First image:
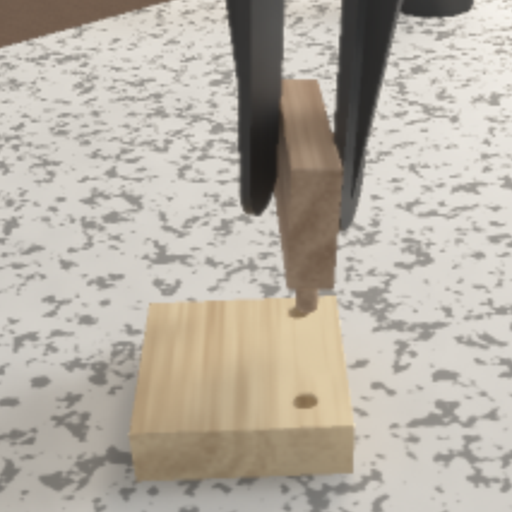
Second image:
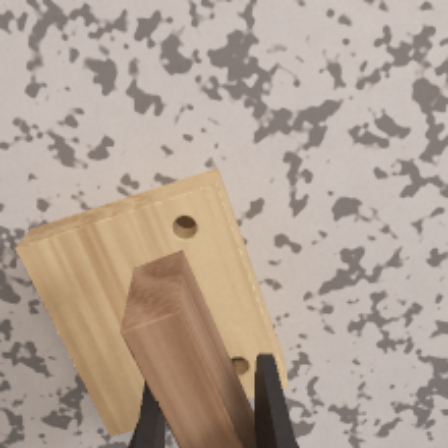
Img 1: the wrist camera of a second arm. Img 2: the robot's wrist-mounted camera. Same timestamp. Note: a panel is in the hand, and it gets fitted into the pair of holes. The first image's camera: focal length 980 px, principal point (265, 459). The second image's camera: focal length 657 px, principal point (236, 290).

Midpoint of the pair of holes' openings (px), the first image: (301, 353)
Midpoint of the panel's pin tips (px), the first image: (299, 264)
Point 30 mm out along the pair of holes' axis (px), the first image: (299, 259)
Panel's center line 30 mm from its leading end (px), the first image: (304, 157)
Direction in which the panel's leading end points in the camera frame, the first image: [-0.02, 0.78, 0.63]
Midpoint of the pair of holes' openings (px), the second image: (212, 301)
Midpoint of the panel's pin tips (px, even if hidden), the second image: (208, 351)
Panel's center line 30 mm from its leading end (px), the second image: (211, 423)
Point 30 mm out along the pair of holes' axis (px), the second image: (209, 355)
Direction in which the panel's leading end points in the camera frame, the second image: [-0.06, -0.41, 0.91]
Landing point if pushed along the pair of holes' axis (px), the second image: (212, 300)
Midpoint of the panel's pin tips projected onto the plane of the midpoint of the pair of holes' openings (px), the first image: (300, 352)
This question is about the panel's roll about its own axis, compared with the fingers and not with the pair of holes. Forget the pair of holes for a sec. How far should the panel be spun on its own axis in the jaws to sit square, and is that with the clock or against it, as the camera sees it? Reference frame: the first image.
22 degrees with the clock
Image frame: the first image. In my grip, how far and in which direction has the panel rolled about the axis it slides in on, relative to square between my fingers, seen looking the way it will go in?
22° counterclockwise
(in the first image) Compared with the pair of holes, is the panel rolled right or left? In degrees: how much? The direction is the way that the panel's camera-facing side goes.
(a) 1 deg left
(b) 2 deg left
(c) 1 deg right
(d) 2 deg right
d
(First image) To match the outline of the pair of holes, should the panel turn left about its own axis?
Yes
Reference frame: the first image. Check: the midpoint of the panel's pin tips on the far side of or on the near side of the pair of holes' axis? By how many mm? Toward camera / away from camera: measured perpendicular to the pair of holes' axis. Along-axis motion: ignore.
Far side, 0.3 mm
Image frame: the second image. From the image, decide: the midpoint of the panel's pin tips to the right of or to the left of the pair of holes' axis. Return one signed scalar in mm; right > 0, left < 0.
-0.2
